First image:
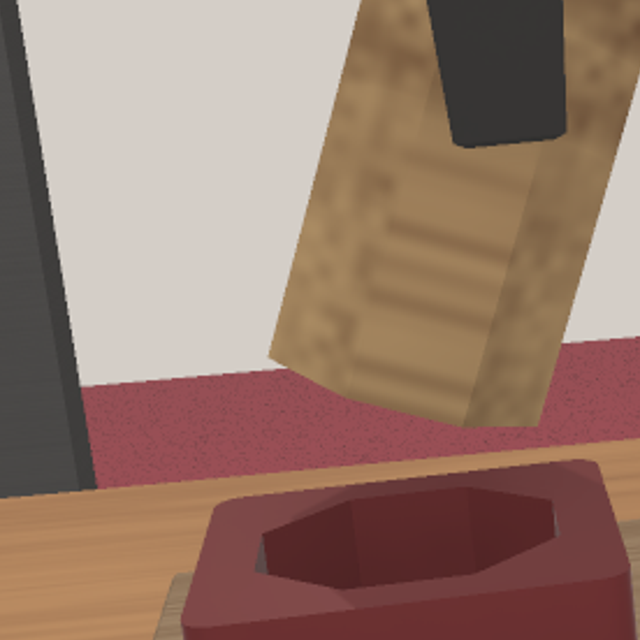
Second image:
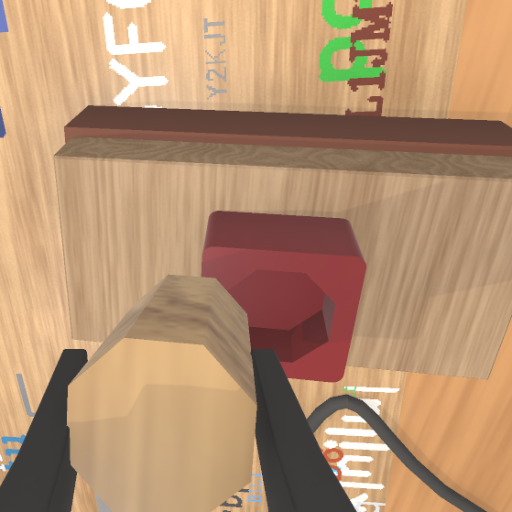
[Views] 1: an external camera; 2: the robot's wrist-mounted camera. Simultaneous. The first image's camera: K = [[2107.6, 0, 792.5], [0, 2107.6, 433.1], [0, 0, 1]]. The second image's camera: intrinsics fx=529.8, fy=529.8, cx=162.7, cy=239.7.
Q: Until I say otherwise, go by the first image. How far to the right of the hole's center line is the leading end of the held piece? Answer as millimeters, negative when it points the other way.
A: 2
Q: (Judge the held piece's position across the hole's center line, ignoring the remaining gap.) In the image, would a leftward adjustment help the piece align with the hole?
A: Yes
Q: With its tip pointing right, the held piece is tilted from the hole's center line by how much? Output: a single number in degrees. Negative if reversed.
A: -21
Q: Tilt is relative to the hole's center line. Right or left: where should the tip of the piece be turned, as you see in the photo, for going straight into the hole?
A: right
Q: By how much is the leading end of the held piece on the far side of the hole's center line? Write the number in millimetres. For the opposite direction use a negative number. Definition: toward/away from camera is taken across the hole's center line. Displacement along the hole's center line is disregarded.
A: 24
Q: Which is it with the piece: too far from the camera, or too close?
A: Too far from the camera, 24 mm.
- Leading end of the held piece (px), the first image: (404, 379)
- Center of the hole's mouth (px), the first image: (408, 534)
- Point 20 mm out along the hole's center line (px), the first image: (386, 353)
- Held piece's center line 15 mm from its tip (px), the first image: (438, 256)
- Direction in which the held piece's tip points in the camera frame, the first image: [-0.30, 0.93, 0.20]
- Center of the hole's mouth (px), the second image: (275, 318)
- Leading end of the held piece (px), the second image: (188, 331)
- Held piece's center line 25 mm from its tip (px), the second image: (179, 362)
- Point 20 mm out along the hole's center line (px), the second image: (278, 364)
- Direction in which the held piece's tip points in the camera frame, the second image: [0.13, -0.11, 0.99]
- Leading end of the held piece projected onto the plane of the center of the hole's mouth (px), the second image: (192, 308)
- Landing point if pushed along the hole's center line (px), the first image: (416, 472)
